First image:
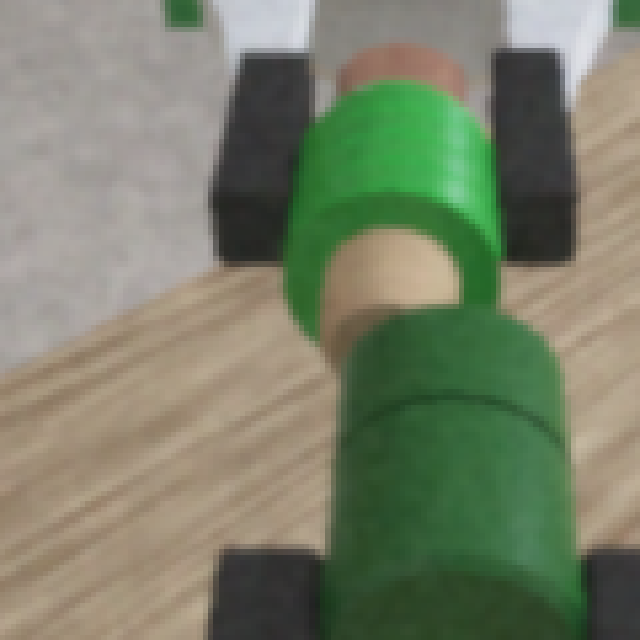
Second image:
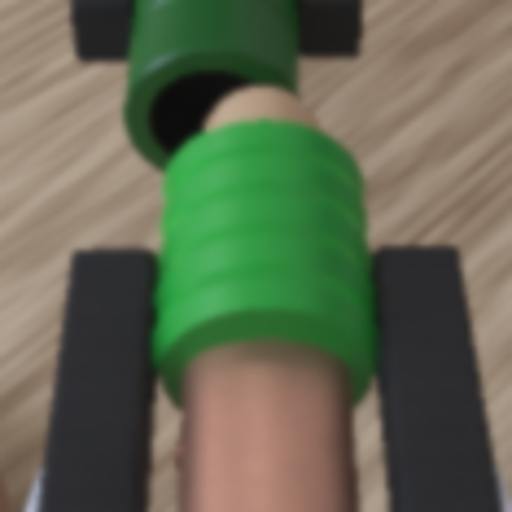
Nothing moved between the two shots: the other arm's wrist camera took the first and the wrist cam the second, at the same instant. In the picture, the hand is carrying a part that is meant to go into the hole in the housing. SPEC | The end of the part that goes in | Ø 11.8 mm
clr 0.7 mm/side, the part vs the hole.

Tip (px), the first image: (388, 353)
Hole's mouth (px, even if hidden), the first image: (451, 388)
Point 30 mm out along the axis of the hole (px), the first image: (451, 181)
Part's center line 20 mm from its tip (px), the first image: (394, 223)
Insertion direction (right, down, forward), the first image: [0.00, 0.66, -0.75]
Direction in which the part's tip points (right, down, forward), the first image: [0.00, 0.62, -0.78]
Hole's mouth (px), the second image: (212, 121)
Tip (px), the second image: (262, 124)
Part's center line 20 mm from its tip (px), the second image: (264, 274)
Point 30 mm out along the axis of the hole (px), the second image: (203, 341)
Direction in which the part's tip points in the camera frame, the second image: [0.01, -0.66, 0.75]
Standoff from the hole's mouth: 3 mm
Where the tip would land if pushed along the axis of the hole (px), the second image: (262, 108)
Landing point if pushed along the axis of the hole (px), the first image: (387, 373)
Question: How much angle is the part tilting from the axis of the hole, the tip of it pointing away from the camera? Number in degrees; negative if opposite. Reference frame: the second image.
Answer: -3
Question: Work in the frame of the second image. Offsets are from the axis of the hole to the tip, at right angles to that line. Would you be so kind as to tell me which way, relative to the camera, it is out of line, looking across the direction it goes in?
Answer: Toward the camera
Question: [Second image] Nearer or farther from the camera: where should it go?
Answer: farther
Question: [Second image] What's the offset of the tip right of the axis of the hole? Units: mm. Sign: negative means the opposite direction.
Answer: +5
